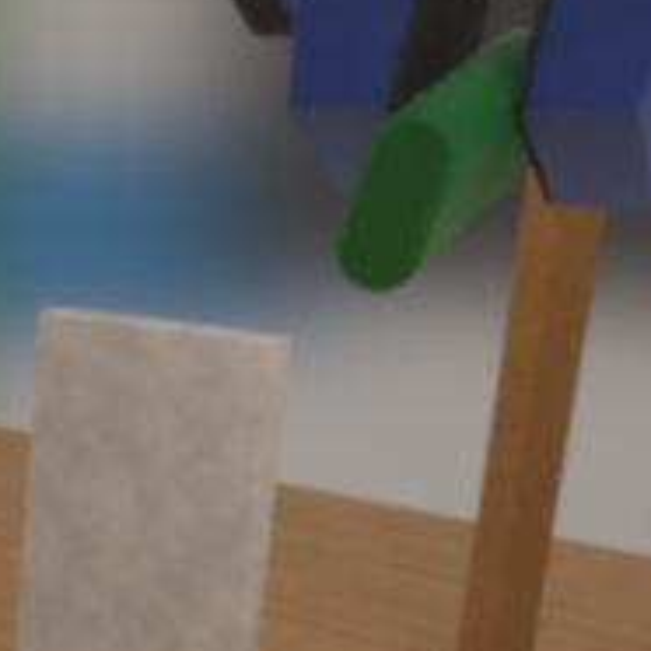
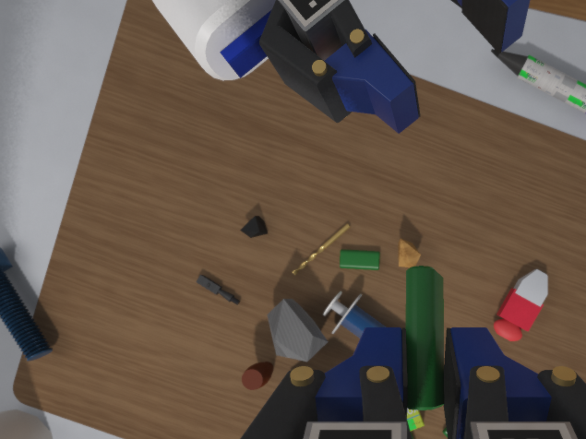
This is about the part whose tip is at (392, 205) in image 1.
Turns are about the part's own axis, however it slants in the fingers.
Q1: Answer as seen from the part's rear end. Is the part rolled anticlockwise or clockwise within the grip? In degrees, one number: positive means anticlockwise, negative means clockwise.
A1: +18
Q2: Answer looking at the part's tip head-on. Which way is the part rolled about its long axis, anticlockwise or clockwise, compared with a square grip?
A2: clockwise
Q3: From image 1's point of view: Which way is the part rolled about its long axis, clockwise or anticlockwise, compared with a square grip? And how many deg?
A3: clockwise, 18 degrees
